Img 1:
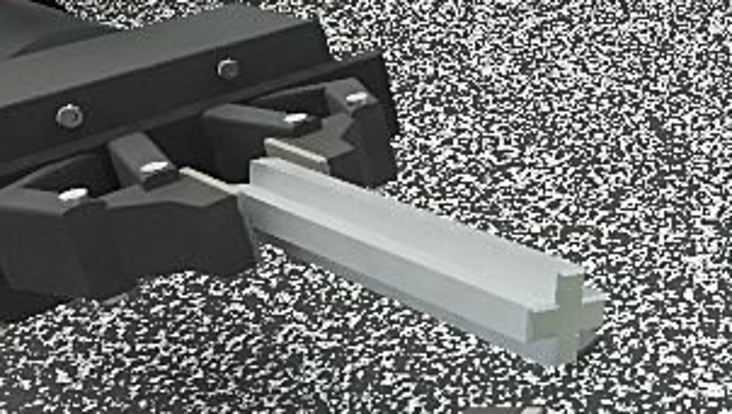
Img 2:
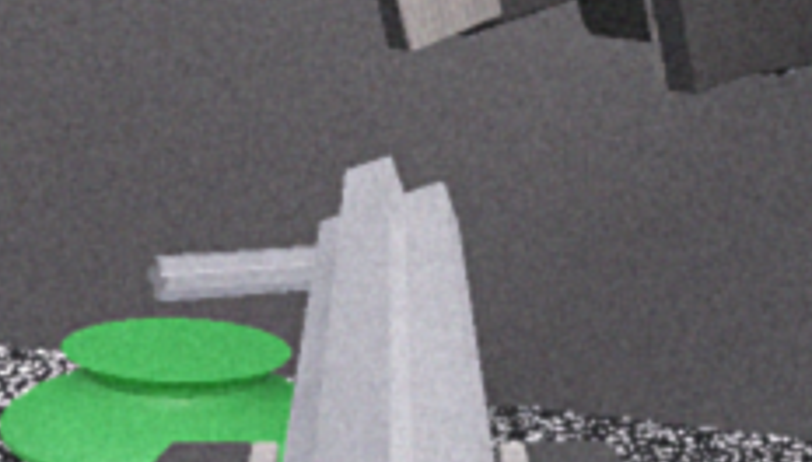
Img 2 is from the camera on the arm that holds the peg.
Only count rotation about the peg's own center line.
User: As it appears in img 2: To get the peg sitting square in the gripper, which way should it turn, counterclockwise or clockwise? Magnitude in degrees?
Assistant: Clockwise, 19°
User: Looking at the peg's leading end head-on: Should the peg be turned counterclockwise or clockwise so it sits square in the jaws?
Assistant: Counterclockwise
